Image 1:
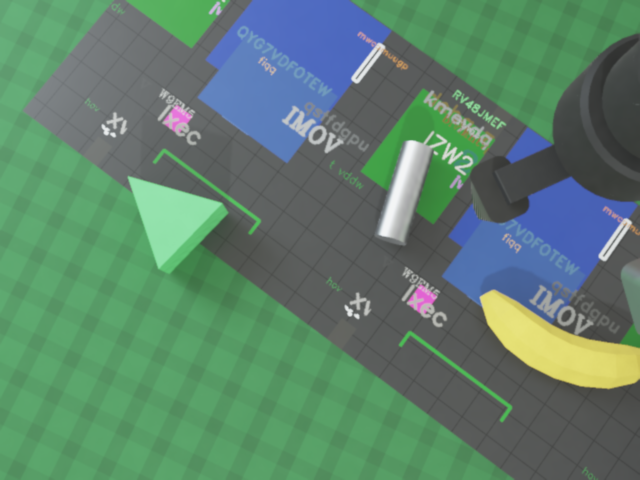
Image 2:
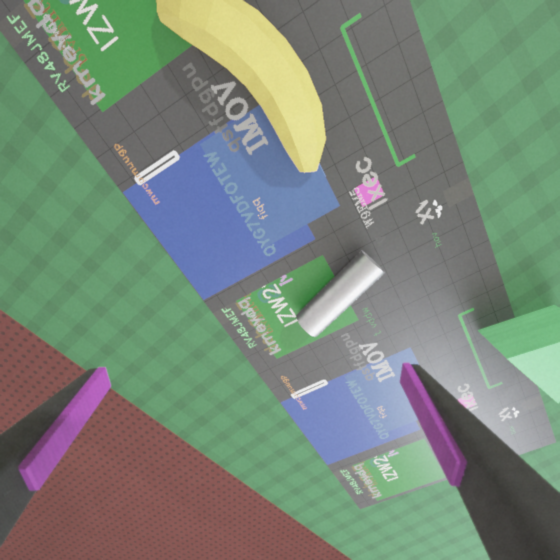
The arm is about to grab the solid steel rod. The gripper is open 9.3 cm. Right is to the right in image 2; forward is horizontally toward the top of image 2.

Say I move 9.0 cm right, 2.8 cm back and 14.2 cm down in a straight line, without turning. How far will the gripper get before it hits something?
All the way
